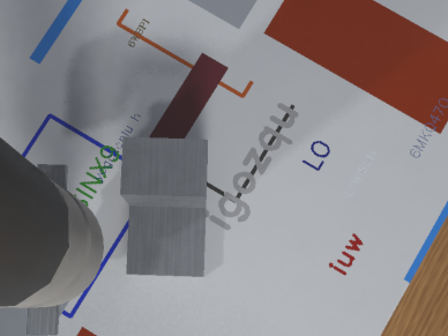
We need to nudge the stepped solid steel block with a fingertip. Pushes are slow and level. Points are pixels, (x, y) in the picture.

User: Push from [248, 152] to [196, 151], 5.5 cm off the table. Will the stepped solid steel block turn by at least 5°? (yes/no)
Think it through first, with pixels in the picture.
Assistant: In the picture, it goes mostly left.
The center of mass is at [167, 191]. Projected to the push's height, it's at [164, 183].
The push's line passes above the center of mass.
Pushing left, above the center of mass, turns it counterclockwise.
Answer: yes
